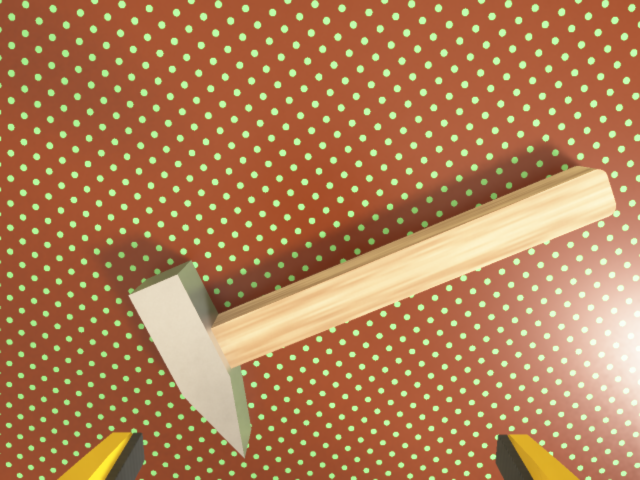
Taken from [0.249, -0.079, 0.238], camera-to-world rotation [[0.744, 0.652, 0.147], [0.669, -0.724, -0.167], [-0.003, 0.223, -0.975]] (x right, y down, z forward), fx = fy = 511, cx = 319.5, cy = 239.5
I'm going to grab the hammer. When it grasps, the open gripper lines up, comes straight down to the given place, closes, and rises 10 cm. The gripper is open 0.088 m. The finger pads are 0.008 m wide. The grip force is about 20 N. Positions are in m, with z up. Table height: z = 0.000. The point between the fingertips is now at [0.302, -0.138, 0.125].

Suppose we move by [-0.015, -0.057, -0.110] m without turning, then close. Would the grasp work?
Yes.
